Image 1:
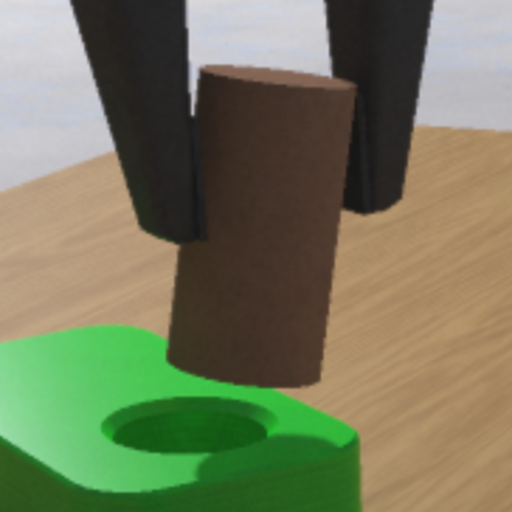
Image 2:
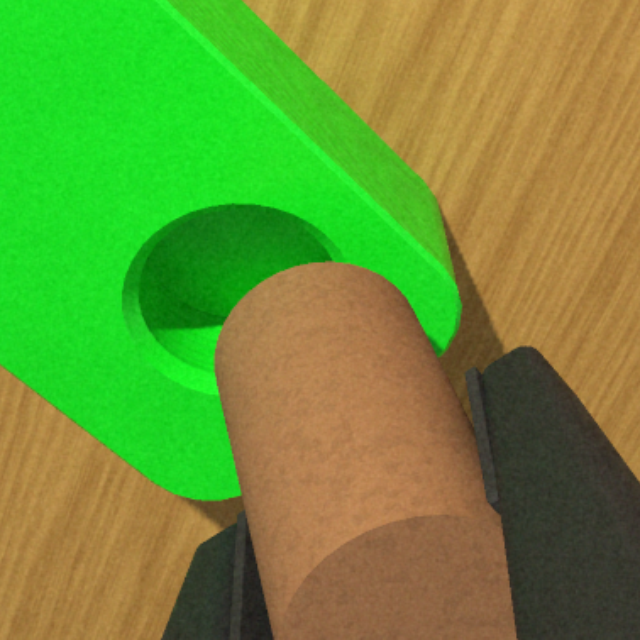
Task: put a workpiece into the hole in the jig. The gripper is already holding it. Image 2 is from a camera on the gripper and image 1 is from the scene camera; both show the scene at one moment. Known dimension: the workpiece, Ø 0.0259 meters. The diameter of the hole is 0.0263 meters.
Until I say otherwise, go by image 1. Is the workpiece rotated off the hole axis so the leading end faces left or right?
Left
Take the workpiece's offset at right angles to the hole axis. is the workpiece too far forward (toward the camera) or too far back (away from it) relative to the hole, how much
too far forward, 3 mm
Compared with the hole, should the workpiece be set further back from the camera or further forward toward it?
Further back
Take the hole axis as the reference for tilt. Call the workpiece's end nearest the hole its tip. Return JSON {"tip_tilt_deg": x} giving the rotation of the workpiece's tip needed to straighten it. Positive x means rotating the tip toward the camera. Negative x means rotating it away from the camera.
{"tip_tilt_deg": -4}
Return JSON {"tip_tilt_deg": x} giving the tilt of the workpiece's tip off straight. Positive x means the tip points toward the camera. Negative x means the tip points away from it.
{"tip_tilt_deg": 4}
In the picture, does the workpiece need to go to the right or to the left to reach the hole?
It needs to go to the left.
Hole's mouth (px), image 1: [189, 424]
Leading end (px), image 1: [242, 367]
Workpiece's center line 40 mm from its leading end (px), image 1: [270, 132]
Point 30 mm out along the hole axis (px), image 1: [180, 253]
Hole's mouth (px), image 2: [239, 304]
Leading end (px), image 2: [318, 356]
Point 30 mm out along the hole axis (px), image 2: [238, 460]
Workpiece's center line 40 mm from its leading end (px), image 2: [394, 565]
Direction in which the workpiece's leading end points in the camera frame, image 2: [-0.17, -0.40, 0.90]
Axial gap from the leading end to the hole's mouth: 10 mm
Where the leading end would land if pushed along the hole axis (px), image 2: [315, 306]
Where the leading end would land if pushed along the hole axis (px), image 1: [245, 427]
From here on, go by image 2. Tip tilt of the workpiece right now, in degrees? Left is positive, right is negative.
+8°
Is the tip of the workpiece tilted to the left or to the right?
The tip is tilted to the left.
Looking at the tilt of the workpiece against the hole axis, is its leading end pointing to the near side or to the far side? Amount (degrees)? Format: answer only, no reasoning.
Far side, 6°
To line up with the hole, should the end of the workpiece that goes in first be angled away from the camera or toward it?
toward
